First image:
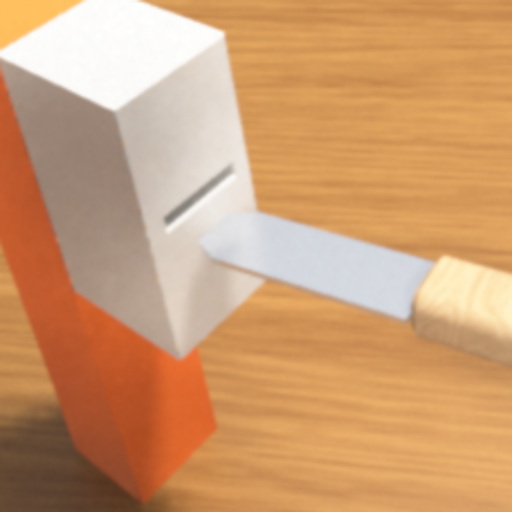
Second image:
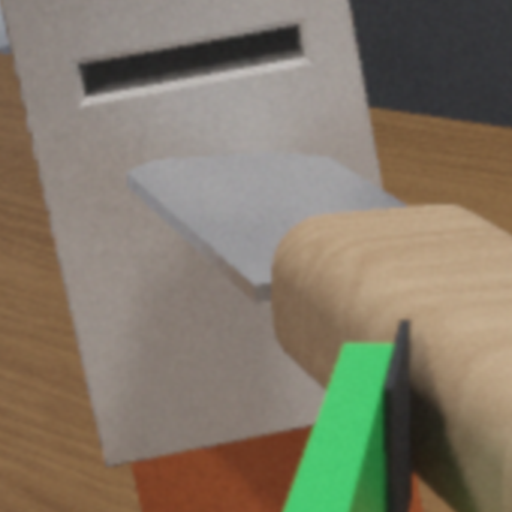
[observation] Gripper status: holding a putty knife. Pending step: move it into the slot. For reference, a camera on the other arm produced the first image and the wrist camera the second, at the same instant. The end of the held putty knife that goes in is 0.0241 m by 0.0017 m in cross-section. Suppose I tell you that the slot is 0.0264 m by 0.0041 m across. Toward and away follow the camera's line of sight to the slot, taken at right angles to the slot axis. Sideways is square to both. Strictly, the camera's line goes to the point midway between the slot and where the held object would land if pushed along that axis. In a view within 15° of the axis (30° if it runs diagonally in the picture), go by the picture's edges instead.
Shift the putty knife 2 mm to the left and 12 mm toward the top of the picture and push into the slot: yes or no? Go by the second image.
No. Swing the putty knife's tail end 12° to the left, pivoting on its tip. Turn it 9° anticlockwise, as seen from its tail end. Then make that move, and push it straight in.
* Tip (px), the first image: (212, 229)
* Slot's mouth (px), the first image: (201, 196)
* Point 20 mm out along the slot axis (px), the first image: (253, 223)
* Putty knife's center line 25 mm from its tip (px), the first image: (289, 252)
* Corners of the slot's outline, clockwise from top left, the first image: (165, 218), (232, 164), (234, 175), (168, 229)
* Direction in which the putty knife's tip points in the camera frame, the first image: [-0.87, -0.16, 0.47]
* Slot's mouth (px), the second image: (192, 61)
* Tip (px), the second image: (212, 159)
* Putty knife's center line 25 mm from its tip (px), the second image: (267, 200)
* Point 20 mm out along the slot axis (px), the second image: (198, 94)
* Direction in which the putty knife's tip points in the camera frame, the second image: [-0.38, -0.24, 0.89]
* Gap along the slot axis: 2 mm
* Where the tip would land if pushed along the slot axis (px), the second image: (212, 156)
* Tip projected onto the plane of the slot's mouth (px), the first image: (208, 227)
